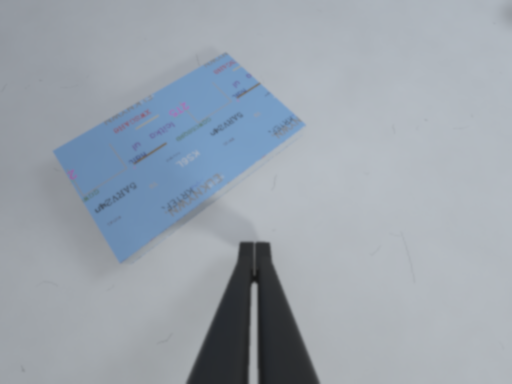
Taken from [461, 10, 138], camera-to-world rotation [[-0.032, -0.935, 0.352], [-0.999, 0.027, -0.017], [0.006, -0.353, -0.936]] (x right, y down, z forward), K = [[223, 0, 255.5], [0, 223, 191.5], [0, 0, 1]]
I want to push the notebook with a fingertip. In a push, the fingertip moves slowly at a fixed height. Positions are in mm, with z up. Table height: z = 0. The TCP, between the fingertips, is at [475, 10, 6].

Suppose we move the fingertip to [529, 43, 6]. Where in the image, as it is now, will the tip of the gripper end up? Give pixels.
[202, 167]

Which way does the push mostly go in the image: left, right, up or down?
up

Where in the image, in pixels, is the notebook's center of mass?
[185, 142]

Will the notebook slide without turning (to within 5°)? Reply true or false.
true

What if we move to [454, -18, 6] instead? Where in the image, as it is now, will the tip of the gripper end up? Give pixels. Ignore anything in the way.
[307, 287]

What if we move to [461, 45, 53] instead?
[155, 278]
